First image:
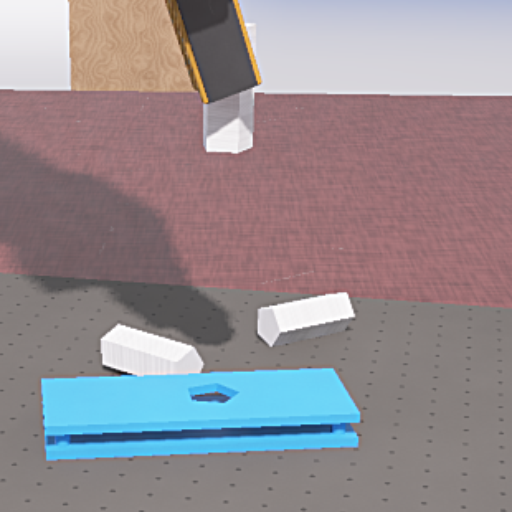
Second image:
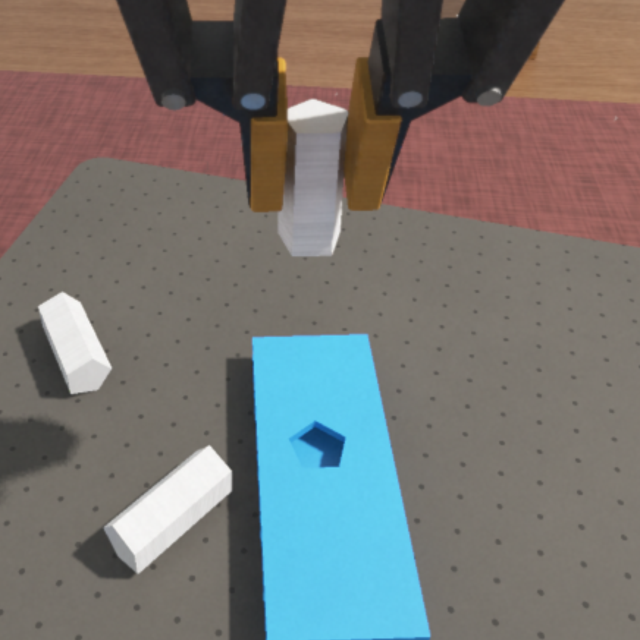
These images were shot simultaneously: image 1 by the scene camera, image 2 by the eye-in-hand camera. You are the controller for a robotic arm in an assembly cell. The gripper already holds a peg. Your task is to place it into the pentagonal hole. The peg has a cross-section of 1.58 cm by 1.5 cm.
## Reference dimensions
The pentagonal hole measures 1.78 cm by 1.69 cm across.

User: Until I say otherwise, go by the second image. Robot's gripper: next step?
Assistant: Move the peg 6.0 mm right and 2.9 mm closer to the camera. Then push it straight in.
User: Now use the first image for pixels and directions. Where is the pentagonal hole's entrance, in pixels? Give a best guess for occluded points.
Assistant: [212, 393]
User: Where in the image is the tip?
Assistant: [226, 147]
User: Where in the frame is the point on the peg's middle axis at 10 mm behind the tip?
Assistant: [226, 114]
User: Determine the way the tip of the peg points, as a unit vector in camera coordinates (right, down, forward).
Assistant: [-0.01, 0.89, 0.46]
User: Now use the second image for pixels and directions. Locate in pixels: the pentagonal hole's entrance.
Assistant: [318, 445]
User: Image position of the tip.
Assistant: [309, 238]
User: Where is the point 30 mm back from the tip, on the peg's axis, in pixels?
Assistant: [314, 139]
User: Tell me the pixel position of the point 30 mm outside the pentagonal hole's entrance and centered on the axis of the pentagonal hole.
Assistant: [323, 380]
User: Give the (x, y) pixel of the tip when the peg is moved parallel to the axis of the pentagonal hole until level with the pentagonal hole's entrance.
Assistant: [299, 435]
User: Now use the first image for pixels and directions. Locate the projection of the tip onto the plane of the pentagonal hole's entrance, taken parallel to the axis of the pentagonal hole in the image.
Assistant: [220, 386]
